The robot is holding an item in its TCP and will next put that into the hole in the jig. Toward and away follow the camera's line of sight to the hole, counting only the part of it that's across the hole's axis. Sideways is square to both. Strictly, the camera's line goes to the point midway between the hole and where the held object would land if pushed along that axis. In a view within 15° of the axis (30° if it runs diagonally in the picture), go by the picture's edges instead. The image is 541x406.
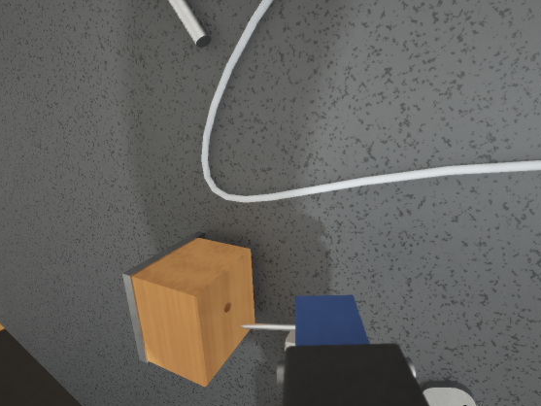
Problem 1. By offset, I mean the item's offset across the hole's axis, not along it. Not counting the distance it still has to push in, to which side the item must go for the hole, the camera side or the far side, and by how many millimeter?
To the far side, 11.4 mm.
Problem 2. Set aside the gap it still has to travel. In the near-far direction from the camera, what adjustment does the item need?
Move it farther from the camera.
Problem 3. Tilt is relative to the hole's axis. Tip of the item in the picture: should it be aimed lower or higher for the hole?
higher
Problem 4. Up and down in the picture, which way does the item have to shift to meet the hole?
Up
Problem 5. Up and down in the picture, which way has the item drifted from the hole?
Down
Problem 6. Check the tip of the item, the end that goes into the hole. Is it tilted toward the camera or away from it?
Away from it
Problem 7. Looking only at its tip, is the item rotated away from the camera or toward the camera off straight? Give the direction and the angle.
Away from the camera, 13°
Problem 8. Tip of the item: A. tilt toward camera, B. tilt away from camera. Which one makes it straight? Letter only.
A
